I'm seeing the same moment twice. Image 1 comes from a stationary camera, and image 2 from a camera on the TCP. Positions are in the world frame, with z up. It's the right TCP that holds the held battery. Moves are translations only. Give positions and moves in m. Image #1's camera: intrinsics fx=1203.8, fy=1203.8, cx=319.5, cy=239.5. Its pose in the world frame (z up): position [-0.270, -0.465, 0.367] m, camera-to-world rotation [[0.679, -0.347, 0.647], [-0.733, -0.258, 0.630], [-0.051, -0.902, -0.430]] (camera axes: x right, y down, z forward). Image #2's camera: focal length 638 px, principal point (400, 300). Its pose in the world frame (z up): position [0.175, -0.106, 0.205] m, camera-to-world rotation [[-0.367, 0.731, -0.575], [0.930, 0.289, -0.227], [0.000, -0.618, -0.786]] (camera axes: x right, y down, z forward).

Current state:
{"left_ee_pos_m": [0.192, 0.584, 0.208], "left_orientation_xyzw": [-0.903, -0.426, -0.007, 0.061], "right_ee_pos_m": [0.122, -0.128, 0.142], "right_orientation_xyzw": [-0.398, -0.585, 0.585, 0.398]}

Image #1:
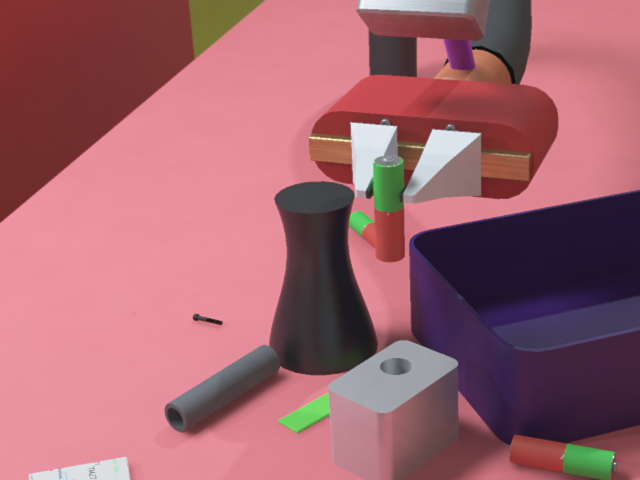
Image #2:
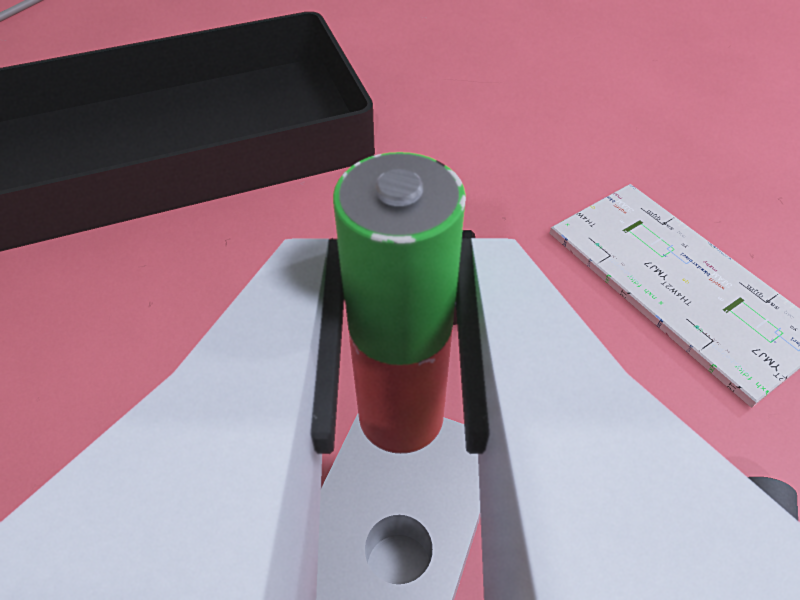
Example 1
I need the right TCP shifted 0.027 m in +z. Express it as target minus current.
[0.000, 0.000, 0.027]
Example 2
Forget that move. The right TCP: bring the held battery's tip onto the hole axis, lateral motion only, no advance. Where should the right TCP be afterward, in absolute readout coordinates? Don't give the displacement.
[0.125, -0.128, 0.142]
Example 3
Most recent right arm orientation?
[-0.398, -0.585, 0.585, 0.398]
